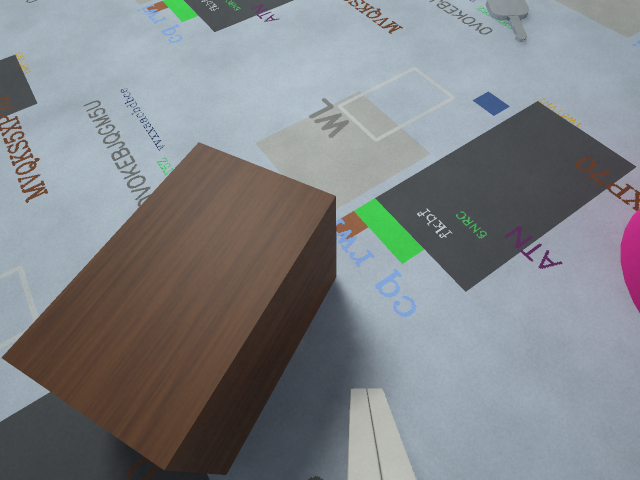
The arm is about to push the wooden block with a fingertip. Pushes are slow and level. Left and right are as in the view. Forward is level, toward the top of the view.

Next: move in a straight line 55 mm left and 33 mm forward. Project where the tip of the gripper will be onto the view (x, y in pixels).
(216, 305)

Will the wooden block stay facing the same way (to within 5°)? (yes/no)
no

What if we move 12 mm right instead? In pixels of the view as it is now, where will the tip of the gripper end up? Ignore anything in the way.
(402, 396)
